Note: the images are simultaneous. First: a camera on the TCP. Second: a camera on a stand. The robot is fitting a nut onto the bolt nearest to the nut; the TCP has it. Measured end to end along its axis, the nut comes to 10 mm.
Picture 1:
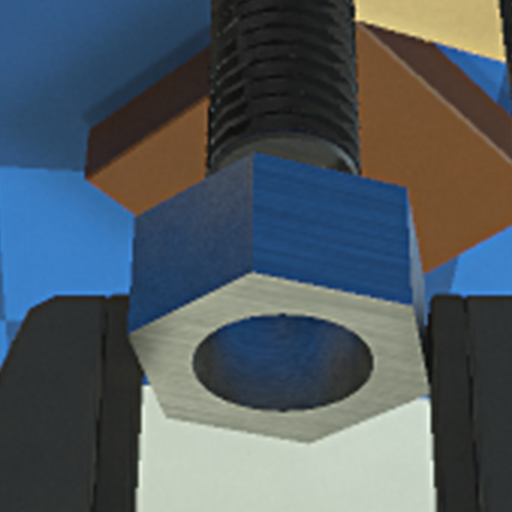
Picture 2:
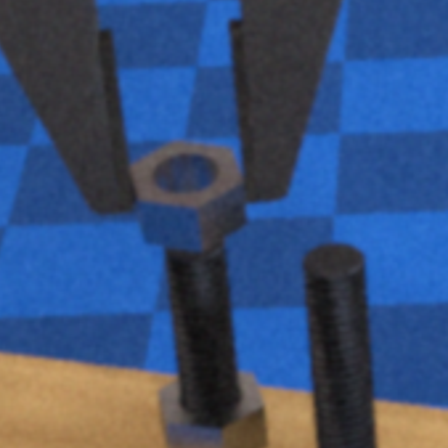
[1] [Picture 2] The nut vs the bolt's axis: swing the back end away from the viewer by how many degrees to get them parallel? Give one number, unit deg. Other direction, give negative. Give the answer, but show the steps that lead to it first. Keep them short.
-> If it were straight, the nut would be seen about 59° from end-on
It's seen about 54° from end-on
Its back end leans 59 - 54 = 5° toward the viewer, so its leading end points away from the viewer
Answer: 5
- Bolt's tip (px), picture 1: (283, 190)
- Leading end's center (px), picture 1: (283, 246)
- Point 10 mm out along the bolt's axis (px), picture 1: (283, 293)
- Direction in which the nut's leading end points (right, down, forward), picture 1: [0.00, -0.84, 0.55]
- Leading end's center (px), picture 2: (191, 218)
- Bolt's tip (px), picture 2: (194, 242)
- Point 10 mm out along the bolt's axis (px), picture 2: (189, 196)
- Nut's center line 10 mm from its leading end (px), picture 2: (186, 174)
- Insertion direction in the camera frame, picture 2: [0.05, 0.85, 0.52]
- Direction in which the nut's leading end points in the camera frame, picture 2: [0.04, 0.80, 0.60]
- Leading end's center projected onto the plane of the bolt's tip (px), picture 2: (193, 243)
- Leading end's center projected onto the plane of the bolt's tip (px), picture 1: (283, 191)
